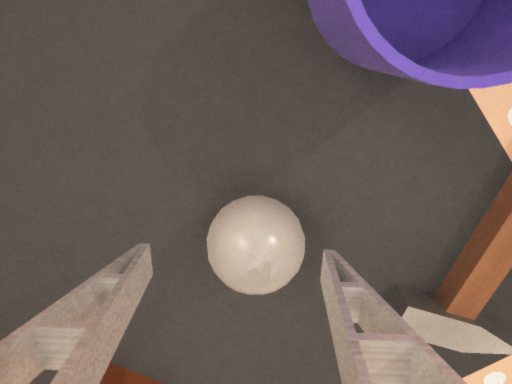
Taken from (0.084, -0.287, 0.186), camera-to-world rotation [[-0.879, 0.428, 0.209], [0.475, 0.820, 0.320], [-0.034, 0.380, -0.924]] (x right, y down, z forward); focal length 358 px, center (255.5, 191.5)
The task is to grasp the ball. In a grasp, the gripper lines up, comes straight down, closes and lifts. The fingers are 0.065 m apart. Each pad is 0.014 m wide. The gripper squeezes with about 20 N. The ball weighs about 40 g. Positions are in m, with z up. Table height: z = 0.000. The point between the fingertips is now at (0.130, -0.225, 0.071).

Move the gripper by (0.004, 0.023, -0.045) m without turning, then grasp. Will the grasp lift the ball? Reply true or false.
true

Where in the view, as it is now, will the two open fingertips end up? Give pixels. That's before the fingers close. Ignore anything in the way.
(195, 247) and (320, 251)

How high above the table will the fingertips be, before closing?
0.026 m
